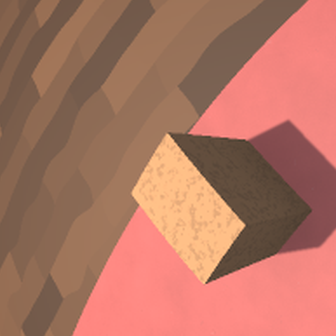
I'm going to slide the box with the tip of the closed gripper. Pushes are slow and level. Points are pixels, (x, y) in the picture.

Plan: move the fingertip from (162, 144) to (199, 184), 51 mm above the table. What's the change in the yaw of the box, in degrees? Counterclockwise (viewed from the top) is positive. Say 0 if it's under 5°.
0
